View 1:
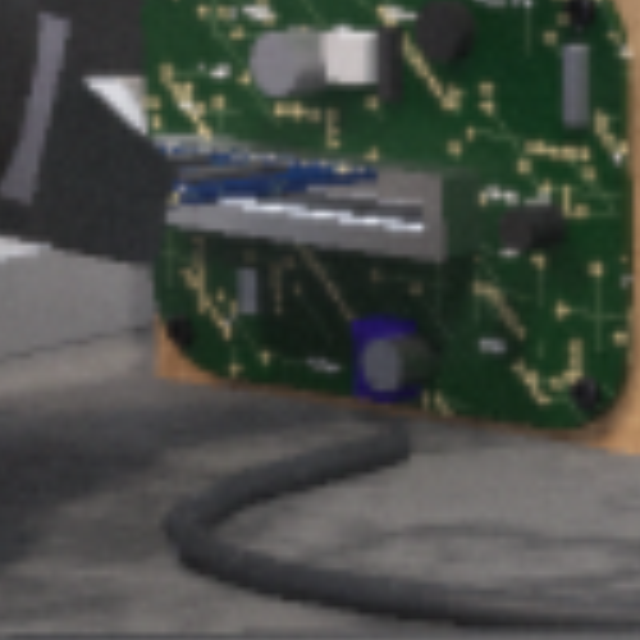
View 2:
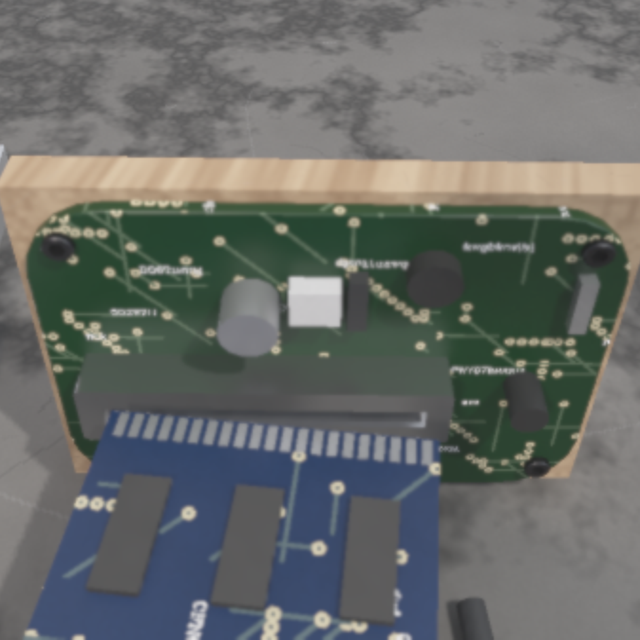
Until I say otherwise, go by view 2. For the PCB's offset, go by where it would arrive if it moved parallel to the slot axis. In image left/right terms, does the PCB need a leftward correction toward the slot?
Yes
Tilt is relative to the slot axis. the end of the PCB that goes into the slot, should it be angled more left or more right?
left
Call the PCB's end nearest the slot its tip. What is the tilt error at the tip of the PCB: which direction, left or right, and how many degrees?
Right, 7°
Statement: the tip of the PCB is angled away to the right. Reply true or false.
true
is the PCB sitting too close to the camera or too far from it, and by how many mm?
too close to the camera, 5.6 mm
